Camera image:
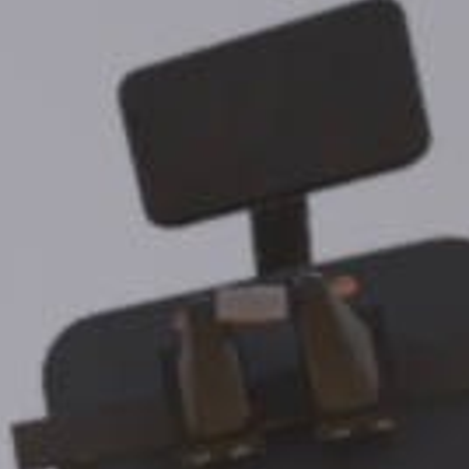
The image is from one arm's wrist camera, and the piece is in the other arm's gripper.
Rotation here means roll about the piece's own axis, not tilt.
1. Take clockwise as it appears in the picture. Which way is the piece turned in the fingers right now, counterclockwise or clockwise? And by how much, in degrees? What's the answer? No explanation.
clockwise, 10.8°

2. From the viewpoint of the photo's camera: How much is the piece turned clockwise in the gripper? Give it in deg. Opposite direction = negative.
10.8
